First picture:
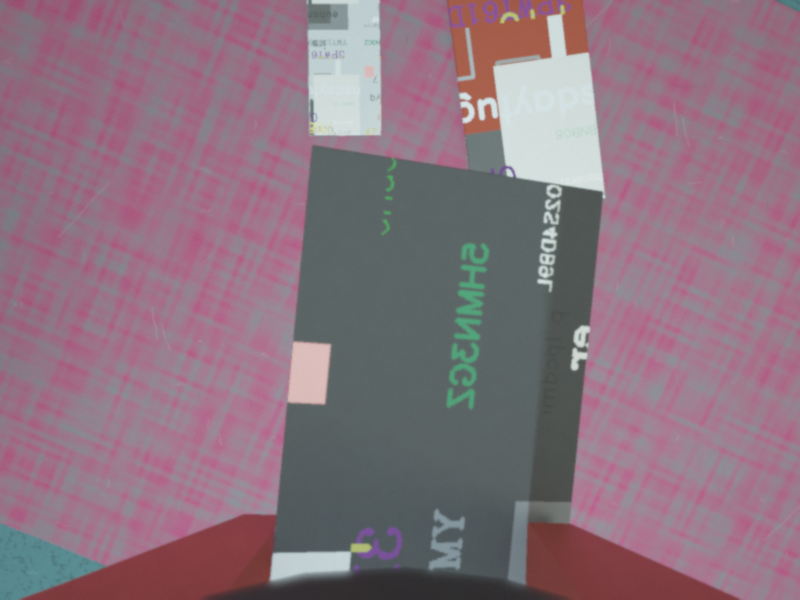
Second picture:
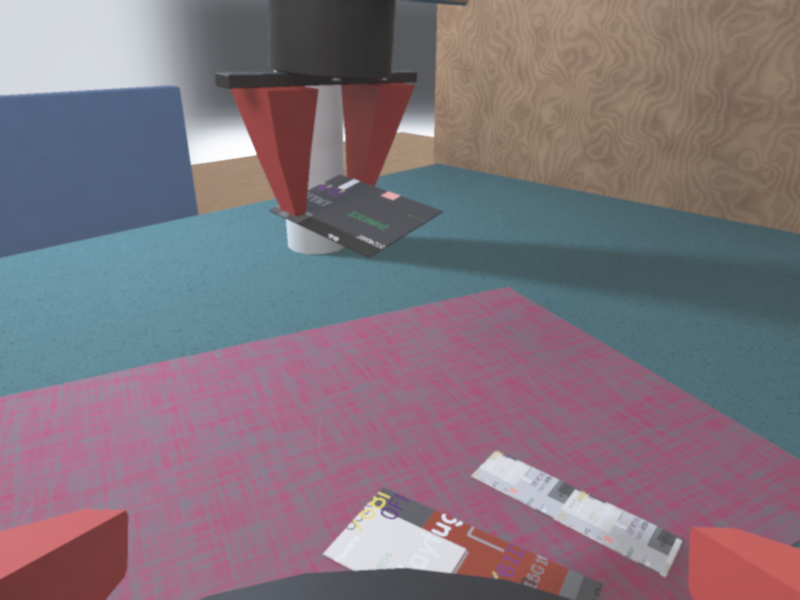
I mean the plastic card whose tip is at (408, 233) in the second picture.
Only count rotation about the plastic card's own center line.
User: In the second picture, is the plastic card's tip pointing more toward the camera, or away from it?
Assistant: Toward

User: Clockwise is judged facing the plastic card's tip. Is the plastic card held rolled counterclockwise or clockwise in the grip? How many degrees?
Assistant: Counterclockwise, 16°

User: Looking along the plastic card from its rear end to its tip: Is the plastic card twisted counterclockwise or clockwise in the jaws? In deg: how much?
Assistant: Clockwise, 16°
